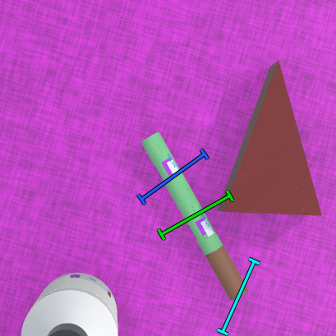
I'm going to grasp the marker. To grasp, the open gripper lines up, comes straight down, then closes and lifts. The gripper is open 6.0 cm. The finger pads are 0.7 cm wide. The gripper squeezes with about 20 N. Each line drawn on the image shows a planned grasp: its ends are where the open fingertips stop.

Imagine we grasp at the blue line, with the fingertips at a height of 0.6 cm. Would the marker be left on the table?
No.
